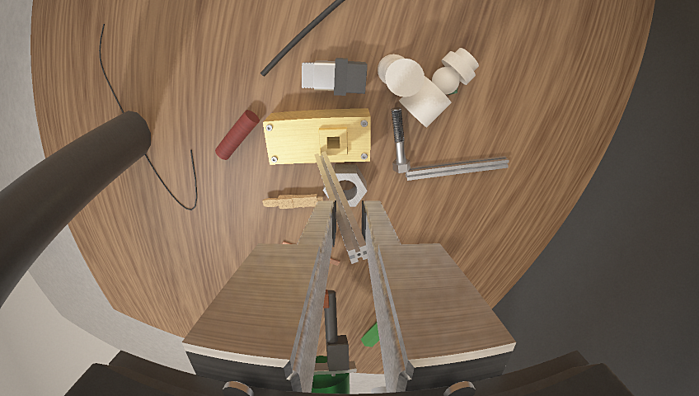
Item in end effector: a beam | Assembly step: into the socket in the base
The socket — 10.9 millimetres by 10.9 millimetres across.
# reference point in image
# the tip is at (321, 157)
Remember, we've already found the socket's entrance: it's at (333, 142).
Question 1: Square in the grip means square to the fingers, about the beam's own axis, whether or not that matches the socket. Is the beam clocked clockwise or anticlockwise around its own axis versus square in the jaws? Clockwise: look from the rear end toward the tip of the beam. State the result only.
Anticlockwise
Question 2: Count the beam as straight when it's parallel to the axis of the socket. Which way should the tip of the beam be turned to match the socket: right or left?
Right
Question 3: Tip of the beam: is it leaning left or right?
Left.
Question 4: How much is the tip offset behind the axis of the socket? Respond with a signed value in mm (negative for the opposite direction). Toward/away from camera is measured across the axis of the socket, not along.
14.6
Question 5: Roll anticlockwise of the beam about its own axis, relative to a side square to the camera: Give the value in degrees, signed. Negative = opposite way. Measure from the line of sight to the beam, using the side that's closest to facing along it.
-4
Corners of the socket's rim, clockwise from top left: (326, 137), (339, 136), (340, 148), (327, 148)
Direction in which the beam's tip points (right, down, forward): [-0.24, -0.55, 0.80]
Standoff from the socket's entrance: 2.8 mm
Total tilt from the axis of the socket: 14°
